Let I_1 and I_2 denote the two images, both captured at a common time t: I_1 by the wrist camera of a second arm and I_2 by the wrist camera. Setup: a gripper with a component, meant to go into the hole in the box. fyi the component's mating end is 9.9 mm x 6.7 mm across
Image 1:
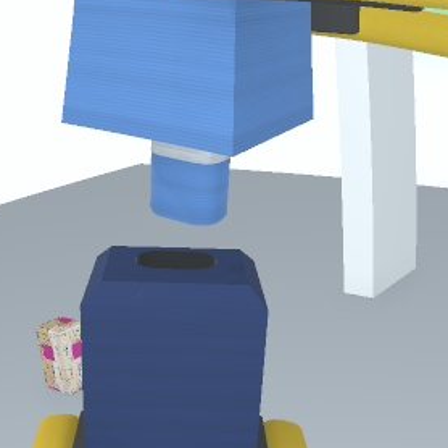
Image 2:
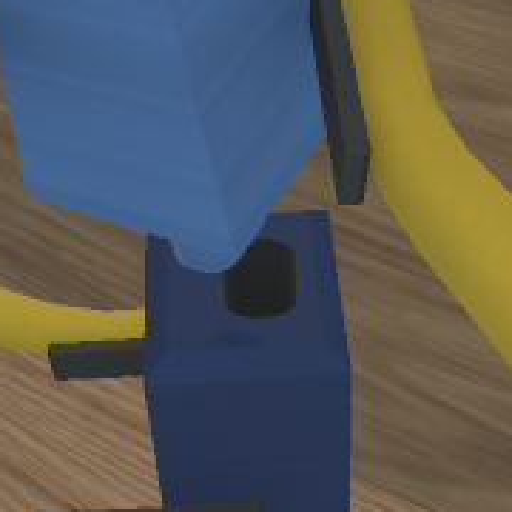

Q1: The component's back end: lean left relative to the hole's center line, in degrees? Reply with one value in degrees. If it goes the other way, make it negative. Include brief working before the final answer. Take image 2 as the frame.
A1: Leading end at (220, 236)
20 mm back along its center line: (178, 78)
If it were straight, that would be at (207, 74)
The difference has a component of 29.5 px left
At about 11.48 px/mm, that's 29.5 / 11.48 = 2.6 mm
Its back end leans asin(2.6 / 20) = 7° that way, so its leading end points right
So: 7

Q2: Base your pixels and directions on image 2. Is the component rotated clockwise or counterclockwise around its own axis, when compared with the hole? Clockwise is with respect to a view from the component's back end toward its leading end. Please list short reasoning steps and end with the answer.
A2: Across its leading end, its midline runs from (192, 229) to (249, 244)
Matched to the hole, that would run from (188, 241) to (253, 231)
So it's rolled about 32° clockwise
So: Clockwise

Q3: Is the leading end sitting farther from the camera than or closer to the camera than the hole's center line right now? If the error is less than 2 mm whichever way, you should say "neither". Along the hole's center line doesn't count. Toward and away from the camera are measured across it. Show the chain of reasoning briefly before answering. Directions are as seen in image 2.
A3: Image 2: leading end at (220, 236), hole at (259, 277)
Image 1: leading end at (188, 212), hole at (176, 259)
Let g be the gap along the axis, d the offset away from image 2's camera, and s the offset to the right in image 2
s ≈ -3.5 mm
In image 2 it looks 4.2 mm out along the axis: 0.69 g + 0.72 d + 0.01 s = 4.2
In image 1 it looks 1.4 mm across the axis (right is positive): -1.0 d - 0.01 s = 1.4
Solving: g = 7.6 mm, d = -1.4 mm
So: neither

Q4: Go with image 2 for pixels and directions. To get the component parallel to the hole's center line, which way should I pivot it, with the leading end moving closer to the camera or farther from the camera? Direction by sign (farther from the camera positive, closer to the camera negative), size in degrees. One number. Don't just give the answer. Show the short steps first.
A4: Leading end at (220, 236)
20 mm back along its center line: (178, 78)
If it were straight, that would be at (207, 74)
The difference has a component of 0.5 px closer to the camera
At about 6.89 px/mm, that's 0.5 / 6.89 = 0.1 mm
Its back end leans asin(0.1 / 20) = 0° that way
So: 0

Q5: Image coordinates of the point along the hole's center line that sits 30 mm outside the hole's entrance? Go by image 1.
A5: (182, 36)

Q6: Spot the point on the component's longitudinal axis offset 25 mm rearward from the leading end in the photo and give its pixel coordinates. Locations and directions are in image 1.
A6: (196, 18)

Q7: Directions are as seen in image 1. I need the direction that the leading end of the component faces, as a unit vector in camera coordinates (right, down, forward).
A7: [-0.03, 0.86, 0.50]

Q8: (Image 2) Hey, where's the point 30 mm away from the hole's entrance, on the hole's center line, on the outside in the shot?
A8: (245, 39)

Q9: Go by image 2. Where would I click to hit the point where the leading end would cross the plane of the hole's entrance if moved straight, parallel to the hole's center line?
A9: (225, 289)

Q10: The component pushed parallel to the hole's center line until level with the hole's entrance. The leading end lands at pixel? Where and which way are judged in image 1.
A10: (186, 268)

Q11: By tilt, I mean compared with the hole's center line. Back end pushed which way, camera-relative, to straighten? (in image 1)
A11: Away from the camera.

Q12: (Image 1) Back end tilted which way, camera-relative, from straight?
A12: Toward the camera.
